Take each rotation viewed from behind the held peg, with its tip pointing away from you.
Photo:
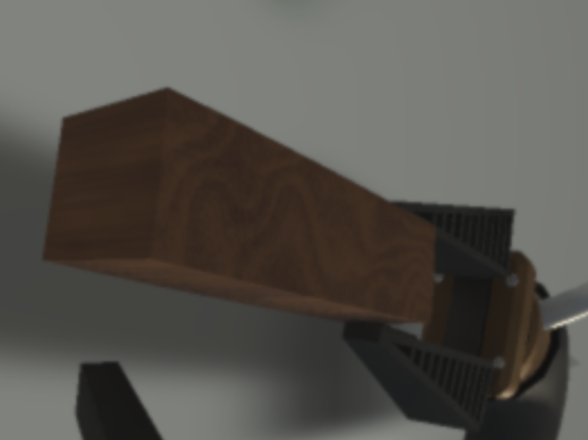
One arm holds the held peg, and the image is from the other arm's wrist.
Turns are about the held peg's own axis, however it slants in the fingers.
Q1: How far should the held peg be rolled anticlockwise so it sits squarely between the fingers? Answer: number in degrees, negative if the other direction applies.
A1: 6

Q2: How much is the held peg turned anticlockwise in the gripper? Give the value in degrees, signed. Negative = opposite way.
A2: -6
